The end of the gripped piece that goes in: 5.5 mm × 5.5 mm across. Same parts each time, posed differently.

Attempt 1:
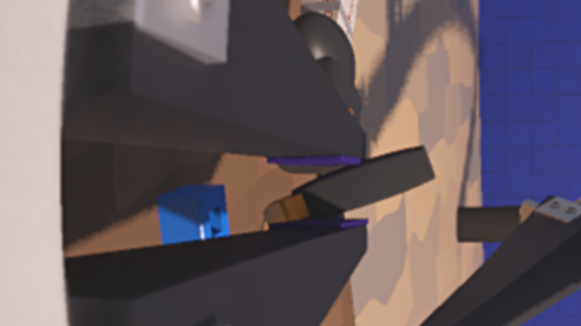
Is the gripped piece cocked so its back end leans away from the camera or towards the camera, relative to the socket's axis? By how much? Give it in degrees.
8.5° towards

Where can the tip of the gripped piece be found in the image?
[266, 216]

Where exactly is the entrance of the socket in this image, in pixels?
[215, 221]

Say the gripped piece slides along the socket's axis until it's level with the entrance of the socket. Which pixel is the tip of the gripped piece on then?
[221, 216]

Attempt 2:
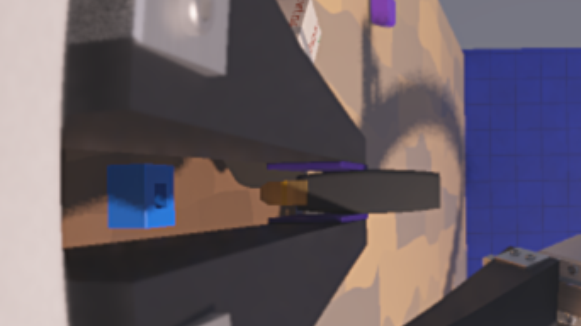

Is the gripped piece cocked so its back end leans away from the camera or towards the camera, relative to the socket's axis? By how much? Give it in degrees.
0.0°

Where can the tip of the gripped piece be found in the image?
[261, 193]

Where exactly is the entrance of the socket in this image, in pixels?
[160, 195]

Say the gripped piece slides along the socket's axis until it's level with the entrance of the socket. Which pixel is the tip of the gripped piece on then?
[160, 195]

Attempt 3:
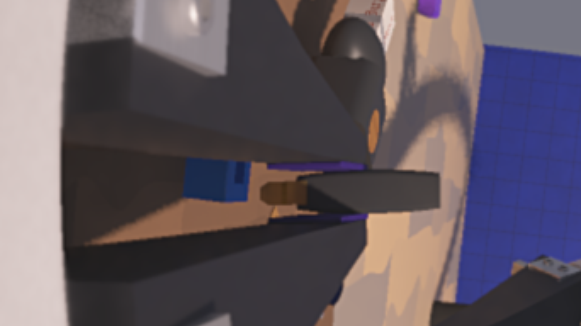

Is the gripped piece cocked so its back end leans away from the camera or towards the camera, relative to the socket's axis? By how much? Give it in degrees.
1.2° towards

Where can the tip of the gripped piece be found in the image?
[261, 193]

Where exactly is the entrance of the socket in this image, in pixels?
[240, 171]

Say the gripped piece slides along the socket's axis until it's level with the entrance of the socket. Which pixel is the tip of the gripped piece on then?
[231, 189]

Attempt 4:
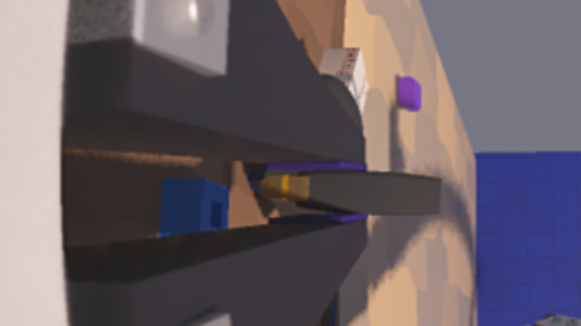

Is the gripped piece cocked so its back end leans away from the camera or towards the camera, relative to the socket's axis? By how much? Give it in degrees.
1.6° away

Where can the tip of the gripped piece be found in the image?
[261, 188]

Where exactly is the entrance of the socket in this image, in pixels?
[216, 215]

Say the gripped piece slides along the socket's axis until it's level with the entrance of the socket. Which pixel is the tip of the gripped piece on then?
[218, 189]

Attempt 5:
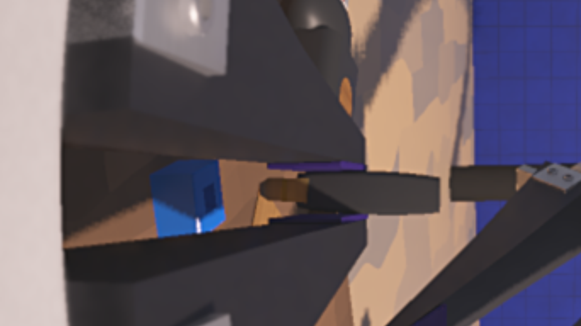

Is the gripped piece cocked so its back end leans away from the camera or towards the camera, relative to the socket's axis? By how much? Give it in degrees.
0.5° away

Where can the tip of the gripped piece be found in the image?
[261, 188]

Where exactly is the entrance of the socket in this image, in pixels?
[210, 198]

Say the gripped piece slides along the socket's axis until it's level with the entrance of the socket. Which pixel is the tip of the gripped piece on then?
[218, 189]

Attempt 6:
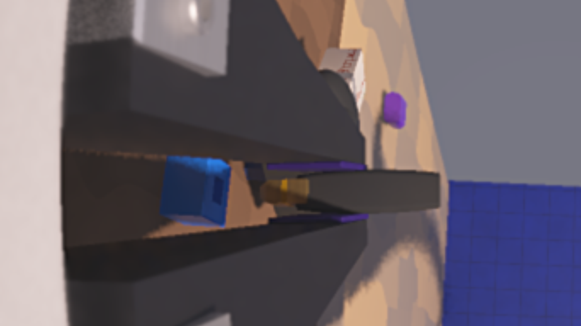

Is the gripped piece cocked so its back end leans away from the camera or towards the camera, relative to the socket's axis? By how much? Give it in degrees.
2.6° towards

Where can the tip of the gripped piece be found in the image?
[261, 193]

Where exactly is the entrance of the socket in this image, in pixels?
[218, 190]

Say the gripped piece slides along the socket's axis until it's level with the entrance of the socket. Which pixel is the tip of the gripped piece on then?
[218, 191]

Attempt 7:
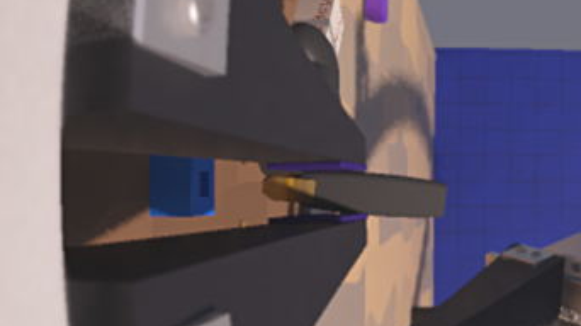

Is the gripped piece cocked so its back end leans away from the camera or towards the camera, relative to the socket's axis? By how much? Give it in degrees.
12.8° away

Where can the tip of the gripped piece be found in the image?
[262, 185]

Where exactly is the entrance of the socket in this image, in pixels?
[204, 184]

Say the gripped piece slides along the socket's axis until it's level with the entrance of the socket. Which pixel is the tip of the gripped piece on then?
[194, 185]

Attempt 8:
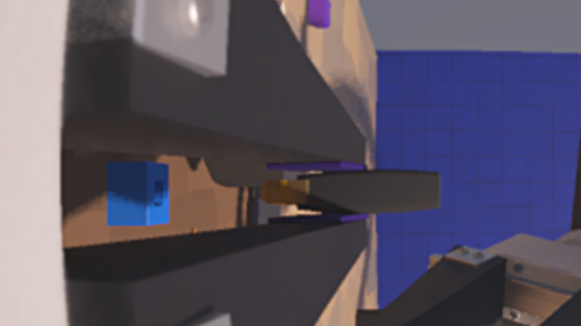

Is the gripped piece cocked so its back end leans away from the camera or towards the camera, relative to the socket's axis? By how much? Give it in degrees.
8.4° towards

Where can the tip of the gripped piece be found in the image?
[261, 193]

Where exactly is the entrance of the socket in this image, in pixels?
[159, 193]

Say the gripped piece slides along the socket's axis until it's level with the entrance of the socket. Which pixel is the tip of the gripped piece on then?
[150, 194]
